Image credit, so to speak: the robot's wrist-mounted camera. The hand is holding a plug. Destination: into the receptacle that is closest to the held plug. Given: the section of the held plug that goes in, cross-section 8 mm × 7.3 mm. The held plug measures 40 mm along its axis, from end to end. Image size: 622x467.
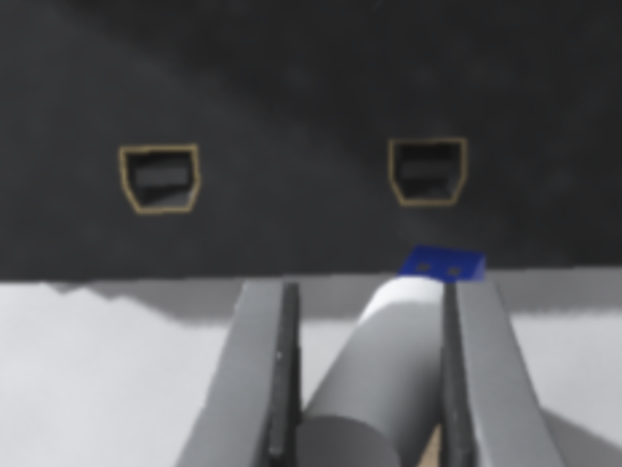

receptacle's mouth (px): [427, 172]
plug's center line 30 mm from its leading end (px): [375, 412]
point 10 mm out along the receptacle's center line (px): [431, 204]
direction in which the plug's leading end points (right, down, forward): [0.29, -0.41, 0.87]
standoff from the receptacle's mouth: 19.6 mm
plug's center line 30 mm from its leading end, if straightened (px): [468, 417]
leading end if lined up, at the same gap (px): [435, 239]
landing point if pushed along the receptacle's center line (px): [441, 206]
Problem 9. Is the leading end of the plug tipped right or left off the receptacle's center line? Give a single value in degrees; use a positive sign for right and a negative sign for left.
17.3
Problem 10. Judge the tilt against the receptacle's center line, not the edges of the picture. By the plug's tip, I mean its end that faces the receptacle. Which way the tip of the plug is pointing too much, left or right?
It points too much to the right.
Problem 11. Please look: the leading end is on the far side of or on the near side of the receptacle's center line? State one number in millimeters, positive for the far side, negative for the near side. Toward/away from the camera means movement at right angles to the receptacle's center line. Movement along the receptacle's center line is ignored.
4.9
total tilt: 17.4°
